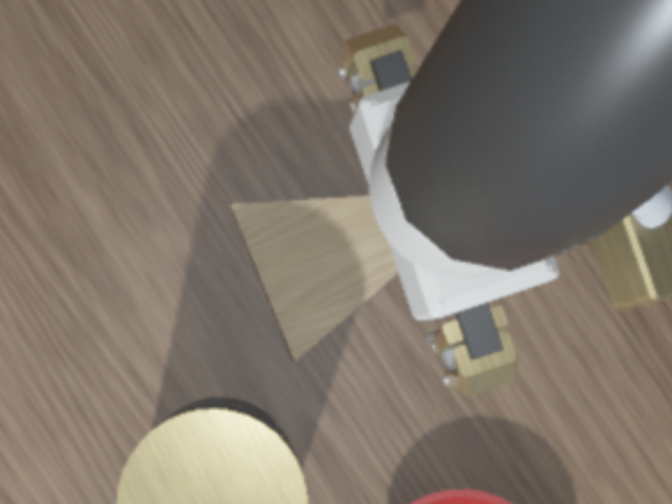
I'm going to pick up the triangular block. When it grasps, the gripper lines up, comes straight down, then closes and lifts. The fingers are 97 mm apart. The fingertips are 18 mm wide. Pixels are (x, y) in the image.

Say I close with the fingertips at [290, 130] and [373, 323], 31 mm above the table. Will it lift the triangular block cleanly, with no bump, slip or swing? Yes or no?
Yes
